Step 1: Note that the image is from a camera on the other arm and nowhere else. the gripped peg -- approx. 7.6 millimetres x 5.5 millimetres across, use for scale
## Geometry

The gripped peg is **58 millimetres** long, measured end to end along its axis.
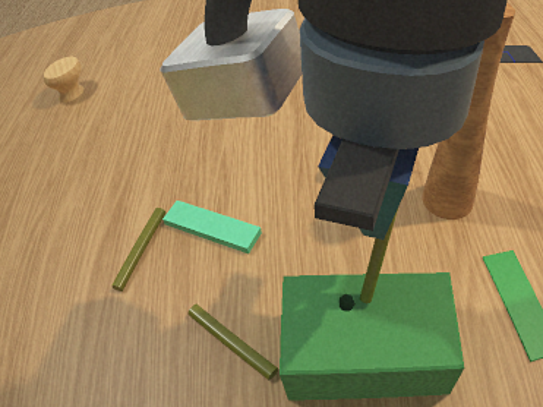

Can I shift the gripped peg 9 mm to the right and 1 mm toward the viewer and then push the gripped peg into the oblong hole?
Not yet. That move goes the wrong way. Tilt the gripped peg's tail end 9 degrees to the left and 17 degrees toward the viewer, pivoting on its tip. Turn it 17 degrees anticlockwise, as seen from its tail end. Move the gripped peg 9 mm to the left and 1 mm toward the viewer. Then guide it straight in.

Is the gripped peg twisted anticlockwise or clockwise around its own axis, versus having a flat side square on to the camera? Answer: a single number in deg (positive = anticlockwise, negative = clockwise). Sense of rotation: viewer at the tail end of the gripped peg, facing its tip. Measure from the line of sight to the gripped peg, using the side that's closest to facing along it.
-2

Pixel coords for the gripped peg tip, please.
(366, 297)

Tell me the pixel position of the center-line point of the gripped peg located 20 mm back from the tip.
(375, 262)

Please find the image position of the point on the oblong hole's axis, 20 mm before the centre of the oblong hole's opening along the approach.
(346, 278)

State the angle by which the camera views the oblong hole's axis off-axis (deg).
30

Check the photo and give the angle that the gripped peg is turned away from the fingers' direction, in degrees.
20

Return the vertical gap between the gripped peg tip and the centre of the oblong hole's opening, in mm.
3

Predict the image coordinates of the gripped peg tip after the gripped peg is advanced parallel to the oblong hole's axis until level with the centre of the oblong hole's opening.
(365, 300)
